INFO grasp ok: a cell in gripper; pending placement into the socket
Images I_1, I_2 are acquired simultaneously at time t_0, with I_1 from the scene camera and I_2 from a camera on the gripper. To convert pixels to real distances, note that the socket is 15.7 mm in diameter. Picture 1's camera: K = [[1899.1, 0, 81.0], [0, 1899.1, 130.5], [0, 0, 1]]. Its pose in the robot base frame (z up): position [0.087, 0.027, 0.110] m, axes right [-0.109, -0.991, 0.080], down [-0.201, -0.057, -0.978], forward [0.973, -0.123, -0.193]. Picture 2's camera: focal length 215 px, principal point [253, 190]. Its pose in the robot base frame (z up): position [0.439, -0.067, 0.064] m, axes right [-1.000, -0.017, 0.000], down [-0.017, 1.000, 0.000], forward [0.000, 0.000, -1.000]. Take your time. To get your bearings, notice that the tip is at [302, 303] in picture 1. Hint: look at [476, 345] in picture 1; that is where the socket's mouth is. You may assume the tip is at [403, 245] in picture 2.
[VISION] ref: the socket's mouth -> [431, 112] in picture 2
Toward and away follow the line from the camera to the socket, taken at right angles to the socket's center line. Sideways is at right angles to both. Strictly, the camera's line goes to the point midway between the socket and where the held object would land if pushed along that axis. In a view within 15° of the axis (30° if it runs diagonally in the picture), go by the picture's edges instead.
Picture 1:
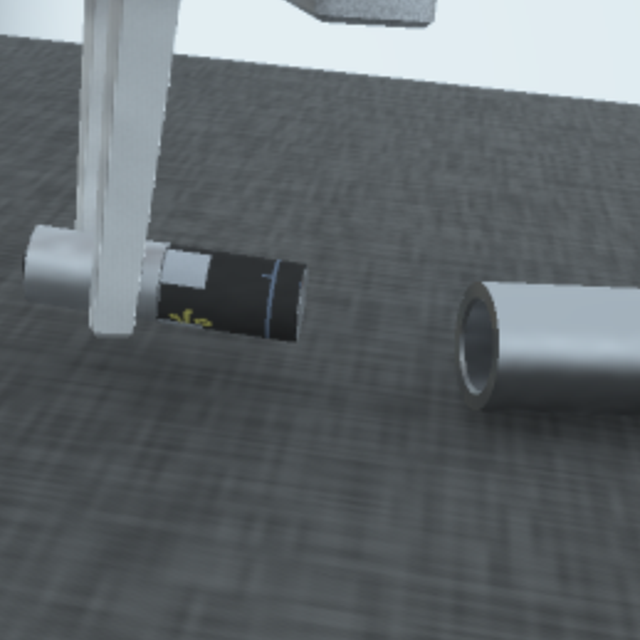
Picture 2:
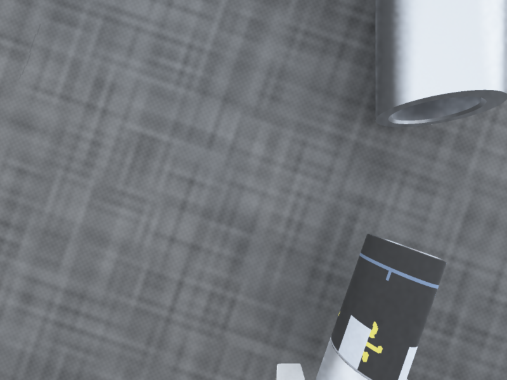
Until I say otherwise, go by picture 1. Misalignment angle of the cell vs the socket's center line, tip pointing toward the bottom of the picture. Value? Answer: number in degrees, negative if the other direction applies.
6
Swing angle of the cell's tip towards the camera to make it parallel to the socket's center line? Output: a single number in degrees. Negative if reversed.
-19
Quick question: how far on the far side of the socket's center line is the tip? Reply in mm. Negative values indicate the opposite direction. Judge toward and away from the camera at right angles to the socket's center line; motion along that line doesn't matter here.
7.6
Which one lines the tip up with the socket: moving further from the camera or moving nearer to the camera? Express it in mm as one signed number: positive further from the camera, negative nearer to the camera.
-7.6
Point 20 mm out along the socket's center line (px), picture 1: [366, 341]
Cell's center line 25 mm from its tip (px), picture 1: [165, 283]
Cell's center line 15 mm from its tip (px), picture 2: [380, 312]
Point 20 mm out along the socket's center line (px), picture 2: [431, 199]
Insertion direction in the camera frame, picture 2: [0.00, -1.00, 0.00]
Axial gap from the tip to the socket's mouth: 29.7 mm
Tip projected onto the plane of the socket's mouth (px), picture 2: [403, 106]
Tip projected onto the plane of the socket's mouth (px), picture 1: [462, 310]
